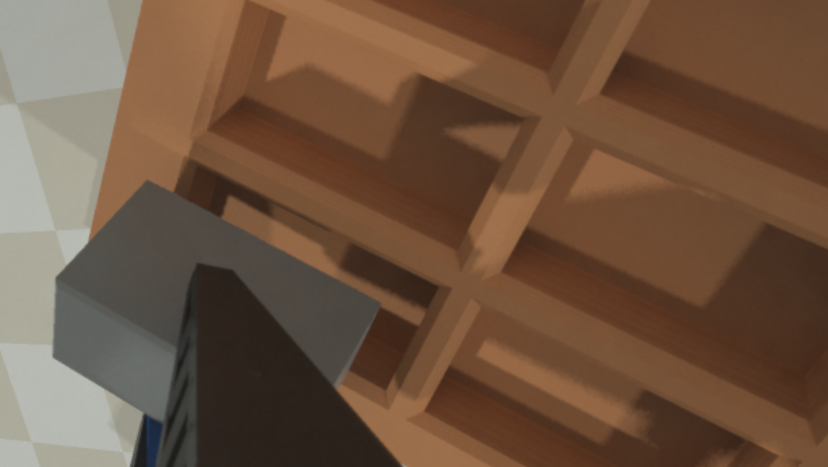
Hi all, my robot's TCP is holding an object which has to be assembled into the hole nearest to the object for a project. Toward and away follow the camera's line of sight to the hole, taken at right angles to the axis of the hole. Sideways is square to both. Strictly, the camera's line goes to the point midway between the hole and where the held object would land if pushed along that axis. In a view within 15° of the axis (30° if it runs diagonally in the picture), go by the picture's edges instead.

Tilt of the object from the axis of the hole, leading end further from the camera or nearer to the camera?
Nearer

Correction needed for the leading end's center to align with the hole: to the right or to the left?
Right

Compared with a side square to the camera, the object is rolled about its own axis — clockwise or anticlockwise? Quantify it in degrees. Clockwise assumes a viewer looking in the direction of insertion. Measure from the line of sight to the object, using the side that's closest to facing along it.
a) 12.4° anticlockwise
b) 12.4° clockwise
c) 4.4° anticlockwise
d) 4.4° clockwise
a

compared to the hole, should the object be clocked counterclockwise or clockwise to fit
counterclockwise

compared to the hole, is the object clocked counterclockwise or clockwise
clockwise
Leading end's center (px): (250, 276)
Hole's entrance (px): (287, 283)
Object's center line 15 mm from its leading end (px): (206, 335)
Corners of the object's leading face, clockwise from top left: (153, 182), (377, 300), (344, 367), (141, 255)
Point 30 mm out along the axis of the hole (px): (208, 369)
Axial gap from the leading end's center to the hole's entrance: 5.4 mm
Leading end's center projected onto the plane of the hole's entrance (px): (263, 263)
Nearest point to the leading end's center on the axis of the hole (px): (274, 296)
